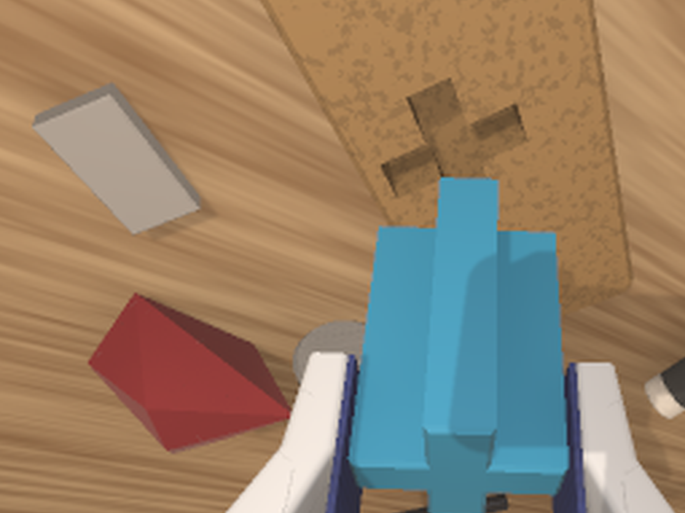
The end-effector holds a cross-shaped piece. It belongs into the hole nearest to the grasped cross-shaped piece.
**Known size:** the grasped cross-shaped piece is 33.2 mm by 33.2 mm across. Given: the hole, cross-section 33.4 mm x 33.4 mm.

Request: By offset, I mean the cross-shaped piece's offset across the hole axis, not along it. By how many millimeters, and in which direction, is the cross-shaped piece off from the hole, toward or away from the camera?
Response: 4.2 mm toward the camera

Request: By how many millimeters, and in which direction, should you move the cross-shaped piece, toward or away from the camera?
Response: 4.2 mm away from the camera

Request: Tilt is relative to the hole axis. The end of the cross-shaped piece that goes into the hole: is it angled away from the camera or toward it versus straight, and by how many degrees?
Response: Toward the camera, 1.6°

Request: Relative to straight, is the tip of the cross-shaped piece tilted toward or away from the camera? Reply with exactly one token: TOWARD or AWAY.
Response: TOWARD

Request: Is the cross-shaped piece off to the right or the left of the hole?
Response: It's off to the left.

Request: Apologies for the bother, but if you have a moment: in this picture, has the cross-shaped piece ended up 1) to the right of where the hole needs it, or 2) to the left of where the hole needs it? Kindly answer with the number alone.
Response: 2

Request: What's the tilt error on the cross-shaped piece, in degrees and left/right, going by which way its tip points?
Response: 14.2° right

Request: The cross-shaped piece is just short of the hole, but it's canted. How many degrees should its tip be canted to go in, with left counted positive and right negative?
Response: +14.2°

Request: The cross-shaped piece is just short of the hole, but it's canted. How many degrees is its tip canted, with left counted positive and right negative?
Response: -14.2°

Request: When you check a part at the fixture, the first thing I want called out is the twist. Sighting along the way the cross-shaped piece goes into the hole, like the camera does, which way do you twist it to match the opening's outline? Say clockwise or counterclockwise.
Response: counterclockwise
